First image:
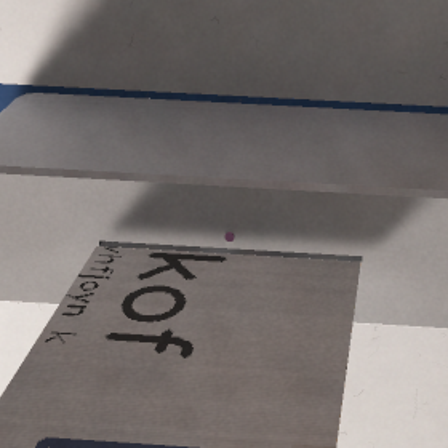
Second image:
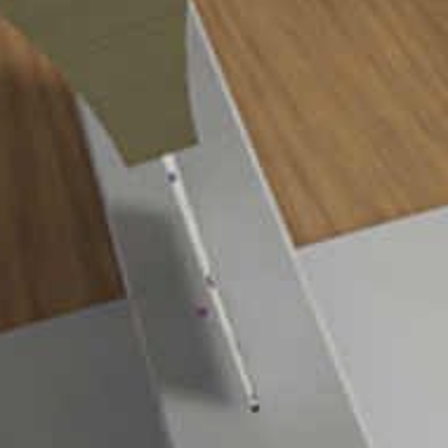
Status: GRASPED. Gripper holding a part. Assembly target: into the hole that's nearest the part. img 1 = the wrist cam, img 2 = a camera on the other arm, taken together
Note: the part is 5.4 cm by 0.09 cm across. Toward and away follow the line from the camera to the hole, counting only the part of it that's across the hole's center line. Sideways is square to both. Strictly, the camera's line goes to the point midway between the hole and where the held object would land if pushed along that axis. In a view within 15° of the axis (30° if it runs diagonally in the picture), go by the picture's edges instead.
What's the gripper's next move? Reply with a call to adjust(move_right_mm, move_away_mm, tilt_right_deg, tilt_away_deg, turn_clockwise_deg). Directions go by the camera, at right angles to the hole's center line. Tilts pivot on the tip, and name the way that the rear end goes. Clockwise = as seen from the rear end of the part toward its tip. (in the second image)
adjust(0.0, 0.1, 1, 0, 0)
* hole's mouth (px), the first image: (230, 251)
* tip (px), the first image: (227, 255)
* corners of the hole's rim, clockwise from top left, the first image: (103, 241), (357, 256), (357, 261), (104, 246)
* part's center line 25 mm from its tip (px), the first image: (197, 336)
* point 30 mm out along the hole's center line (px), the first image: (192, 350)
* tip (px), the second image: (219, 301)
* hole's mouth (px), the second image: (221, 307)
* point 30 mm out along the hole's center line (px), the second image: (179, 183)
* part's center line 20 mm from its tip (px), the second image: (191, 221)
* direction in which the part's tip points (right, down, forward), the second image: [0.21, 0.75, 0.63]
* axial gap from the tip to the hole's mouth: 1 mm
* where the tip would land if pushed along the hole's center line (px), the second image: (221, 307)
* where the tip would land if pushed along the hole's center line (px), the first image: (229, 251)
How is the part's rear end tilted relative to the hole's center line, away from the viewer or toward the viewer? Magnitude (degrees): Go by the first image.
toward, 1°
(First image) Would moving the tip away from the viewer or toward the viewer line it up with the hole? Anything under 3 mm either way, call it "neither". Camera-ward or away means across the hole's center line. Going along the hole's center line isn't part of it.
neither
